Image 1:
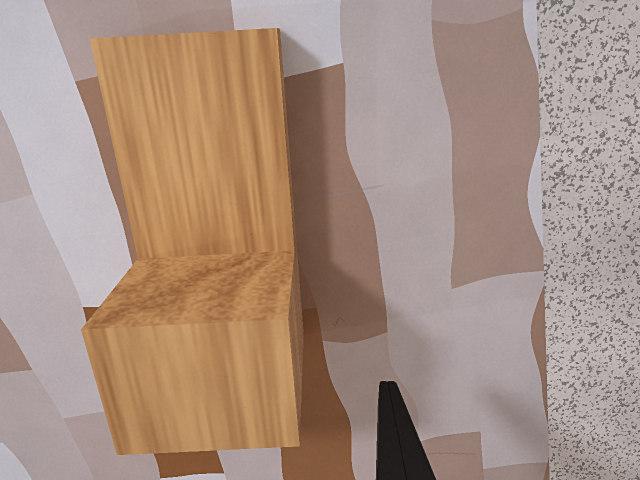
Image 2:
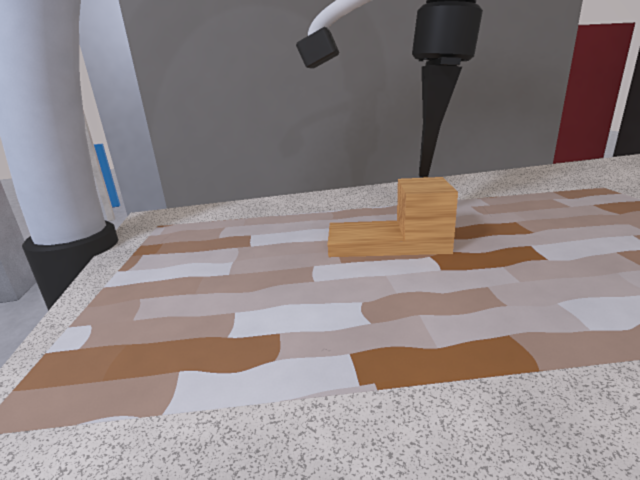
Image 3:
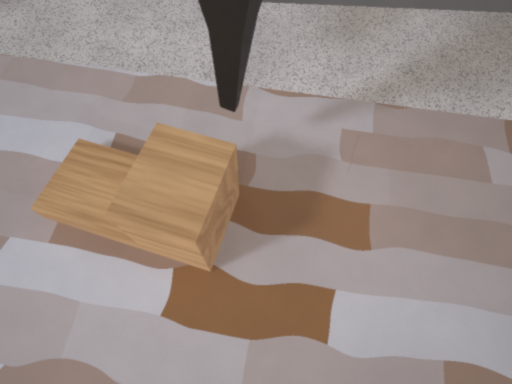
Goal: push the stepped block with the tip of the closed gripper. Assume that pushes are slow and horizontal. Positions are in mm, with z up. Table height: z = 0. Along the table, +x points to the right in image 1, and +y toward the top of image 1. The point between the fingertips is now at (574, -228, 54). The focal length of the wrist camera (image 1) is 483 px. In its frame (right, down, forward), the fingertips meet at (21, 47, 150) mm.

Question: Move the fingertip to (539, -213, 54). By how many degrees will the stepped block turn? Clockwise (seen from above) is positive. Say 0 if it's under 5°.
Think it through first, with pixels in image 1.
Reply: The push goes from (386, 390) to (268, 352).
In image 1, it goes mostly left.
The center of mass is at (213, 281). Projected to the push's height, it's at (193, 329).
The push's line passes through the center of mass.
Pushing left, through the center of mass, slides it with almost no turn.
Answer: 0

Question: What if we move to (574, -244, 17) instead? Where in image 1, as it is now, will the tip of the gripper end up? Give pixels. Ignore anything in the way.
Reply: (371, 358)

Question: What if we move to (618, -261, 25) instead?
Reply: (481, 406)

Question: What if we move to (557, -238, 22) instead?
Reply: (327, 355)
